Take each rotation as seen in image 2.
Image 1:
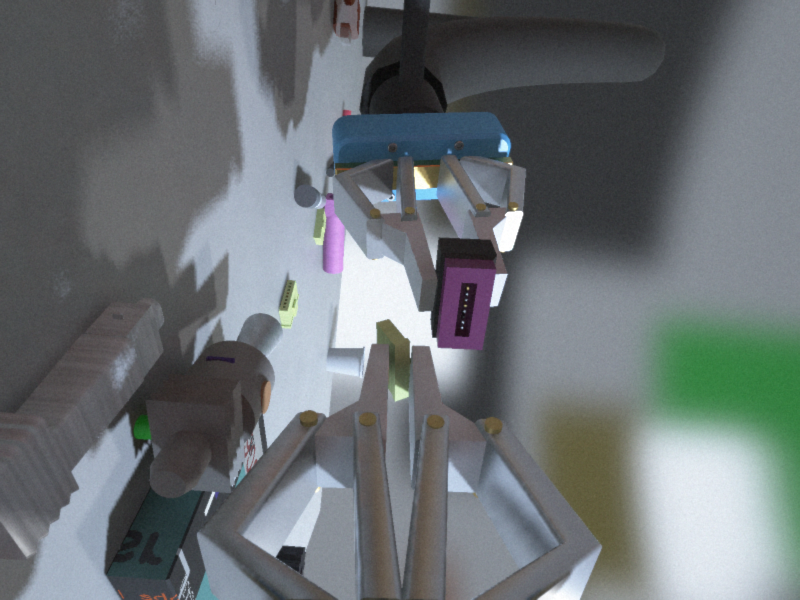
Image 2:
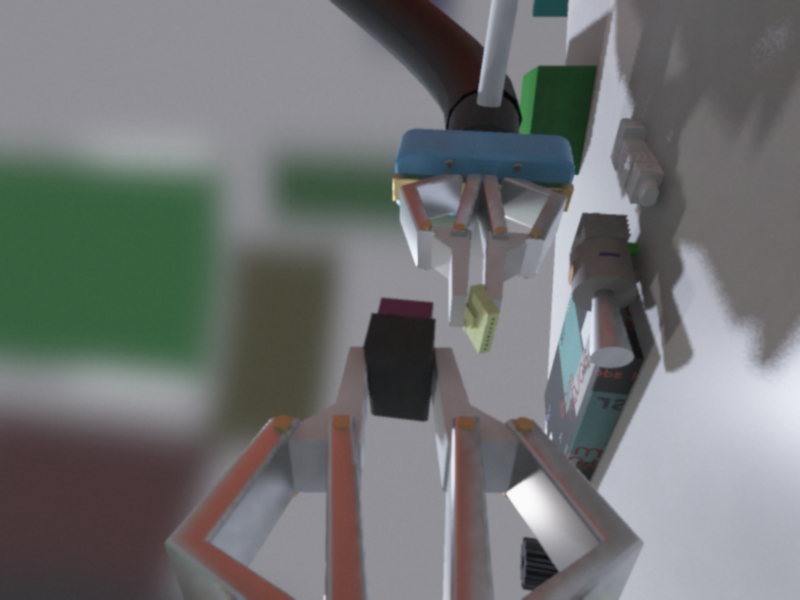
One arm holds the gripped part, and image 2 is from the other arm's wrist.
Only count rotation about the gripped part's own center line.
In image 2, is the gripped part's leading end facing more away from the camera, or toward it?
toward
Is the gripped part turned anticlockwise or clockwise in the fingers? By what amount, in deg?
clockwise, 3°
